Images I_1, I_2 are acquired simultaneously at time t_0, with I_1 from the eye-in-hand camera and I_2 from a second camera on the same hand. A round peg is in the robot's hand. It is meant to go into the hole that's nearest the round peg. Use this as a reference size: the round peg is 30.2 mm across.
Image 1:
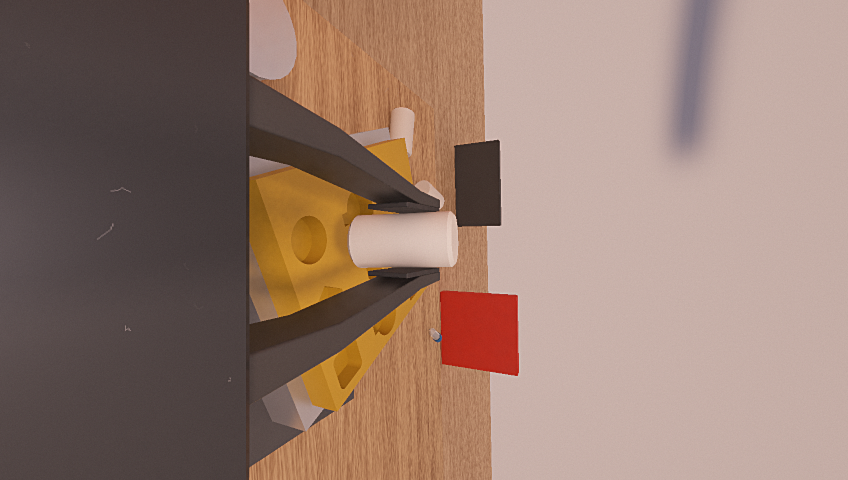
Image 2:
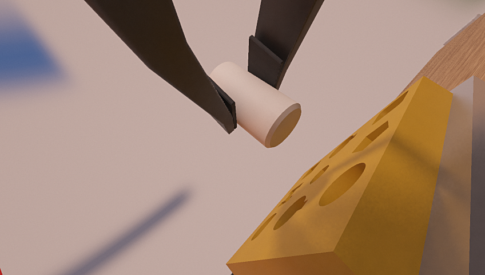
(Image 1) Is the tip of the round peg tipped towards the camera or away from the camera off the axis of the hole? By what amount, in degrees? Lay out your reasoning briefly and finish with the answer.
Tip at [357, 241]
50 mm back along its center line: [443, 239]
If it were straight, that would be at [438, 241]
The difference has a component of 6.4 px away from the camera
At about 0.69 px/mm, that's 6.4 / 0.69 = 9.3 mm
Its back end leans asin(9.3 / 50) = 11° that way, so its tip points towards the camera
Answer: 11 degrees towards

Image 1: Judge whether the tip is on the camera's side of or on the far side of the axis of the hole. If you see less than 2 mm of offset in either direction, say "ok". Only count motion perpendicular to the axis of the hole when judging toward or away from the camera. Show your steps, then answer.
Image 1: tip at [357, 241], hole at [310, 240]
Image 2: tip at [286, 128], hole at [340, 184]
Let g be the gap along the axis, d the offset away from image 1's camera, and s the offset downward in image 1
s ≈ 1.2 mm
In image 1 it looks 25.9 mm out along the axis: 0.72 g + 0.69 d = 25.9
In image 2 it looks 38.0 mm out along the axis: 0.97 g + 0.21 d + 0.08 s = 38.0
Solving: g = 40.0 mm, d = -4.2 mm
Answer: camera's side

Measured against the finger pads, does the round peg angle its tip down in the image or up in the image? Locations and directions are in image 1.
down
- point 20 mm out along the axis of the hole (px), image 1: [335, 239]
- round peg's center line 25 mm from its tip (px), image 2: [254, 105]
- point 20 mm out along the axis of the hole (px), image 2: [310, 157]
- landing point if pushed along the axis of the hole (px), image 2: [345, 181]
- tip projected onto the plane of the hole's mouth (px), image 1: [305, 241]

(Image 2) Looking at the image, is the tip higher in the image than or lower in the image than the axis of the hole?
higher

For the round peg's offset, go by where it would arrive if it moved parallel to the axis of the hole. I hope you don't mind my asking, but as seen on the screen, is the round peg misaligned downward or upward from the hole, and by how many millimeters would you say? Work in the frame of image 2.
Upward, 2.7 mm

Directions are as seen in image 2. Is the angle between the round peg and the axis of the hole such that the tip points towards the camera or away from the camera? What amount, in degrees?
10 degrees towards

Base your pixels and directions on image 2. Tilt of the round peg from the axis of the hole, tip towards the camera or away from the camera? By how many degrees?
10 degrees towards
